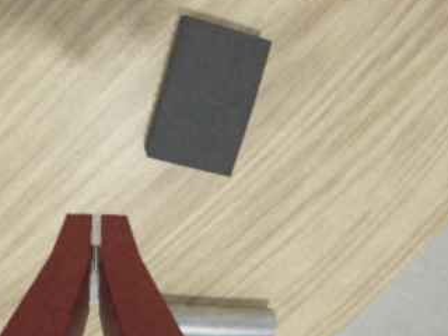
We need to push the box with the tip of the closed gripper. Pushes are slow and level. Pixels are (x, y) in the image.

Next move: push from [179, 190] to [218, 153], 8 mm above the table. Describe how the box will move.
It slides, and turns counterclockwise by about 15° (seen from above).
